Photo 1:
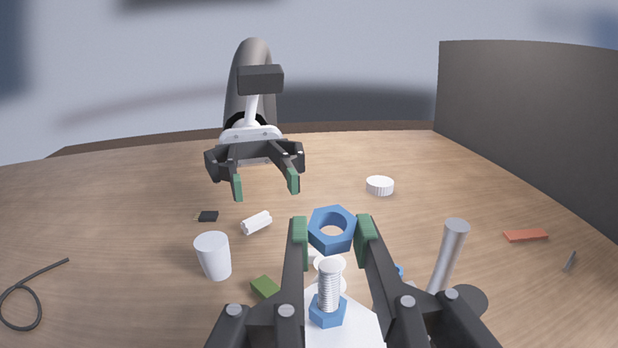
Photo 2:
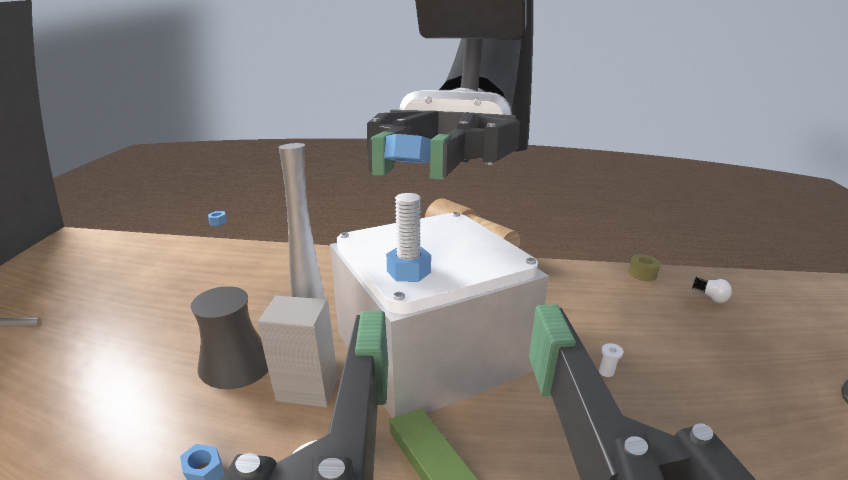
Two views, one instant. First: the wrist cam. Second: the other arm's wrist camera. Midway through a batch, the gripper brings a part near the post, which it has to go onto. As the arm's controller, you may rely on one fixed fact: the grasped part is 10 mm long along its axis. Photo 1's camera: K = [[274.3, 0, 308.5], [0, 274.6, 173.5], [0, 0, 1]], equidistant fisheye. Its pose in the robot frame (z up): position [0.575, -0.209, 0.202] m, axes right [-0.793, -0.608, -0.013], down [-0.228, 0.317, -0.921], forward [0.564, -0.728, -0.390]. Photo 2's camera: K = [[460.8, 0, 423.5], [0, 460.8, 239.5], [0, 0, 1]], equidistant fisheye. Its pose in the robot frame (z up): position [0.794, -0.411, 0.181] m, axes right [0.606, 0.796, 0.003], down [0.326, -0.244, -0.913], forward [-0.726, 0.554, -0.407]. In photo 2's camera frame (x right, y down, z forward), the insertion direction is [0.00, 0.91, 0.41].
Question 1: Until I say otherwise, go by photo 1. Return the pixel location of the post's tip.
(330, 265)
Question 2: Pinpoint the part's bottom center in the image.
(331, 236)
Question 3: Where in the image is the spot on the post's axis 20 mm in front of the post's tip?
(331, 231)
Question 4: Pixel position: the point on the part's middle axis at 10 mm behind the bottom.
(332, 223)
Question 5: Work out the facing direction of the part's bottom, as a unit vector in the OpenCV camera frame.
[0.01, 0.72, 0.69]
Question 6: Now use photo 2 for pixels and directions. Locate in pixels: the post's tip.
(408, 196)
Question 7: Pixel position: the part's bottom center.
(407, 160)
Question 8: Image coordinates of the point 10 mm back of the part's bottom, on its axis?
(410, 138)
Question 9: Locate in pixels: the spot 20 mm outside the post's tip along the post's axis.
(407, 154)
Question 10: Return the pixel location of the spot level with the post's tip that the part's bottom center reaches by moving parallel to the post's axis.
(408, 196)
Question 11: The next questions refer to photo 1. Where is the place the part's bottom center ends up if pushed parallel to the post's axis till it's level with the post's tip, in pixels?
(330, 265)
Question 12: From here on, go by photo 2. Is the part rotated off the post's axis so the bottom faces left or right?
left
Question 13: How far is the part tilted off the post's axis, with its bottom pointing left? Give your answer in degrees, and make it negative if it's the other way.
+6
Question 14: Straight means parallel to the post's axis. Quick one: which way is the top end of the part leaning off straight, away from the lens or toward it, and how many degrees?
Away from the lens, 20°
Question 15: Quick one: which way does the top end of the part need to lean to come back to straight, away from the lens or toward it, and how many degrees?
Toward the lens, 20°
